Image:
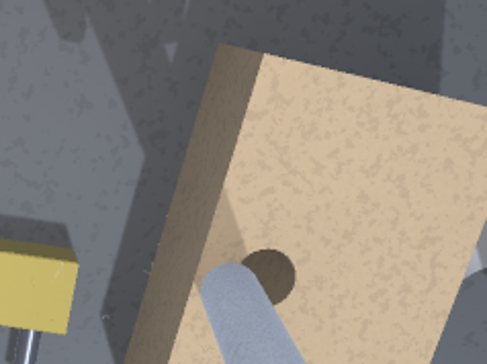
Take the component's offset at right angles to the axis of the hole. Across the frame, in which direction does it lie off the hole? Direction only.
left
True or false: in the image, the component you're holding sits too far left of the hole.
True
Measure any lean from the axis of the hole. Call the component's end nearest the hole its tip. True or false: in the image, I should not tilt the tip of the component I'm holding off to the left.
False
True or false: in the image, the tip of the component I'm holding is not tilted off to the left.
True
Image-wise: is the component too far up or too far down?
Too far down
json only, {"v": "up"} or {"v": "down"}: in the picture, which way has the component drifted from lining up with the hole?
{"v": "down"}
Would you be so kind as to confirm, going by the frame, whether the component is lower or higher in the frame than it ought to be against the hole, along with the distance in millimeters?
Lower, 2.1 mm
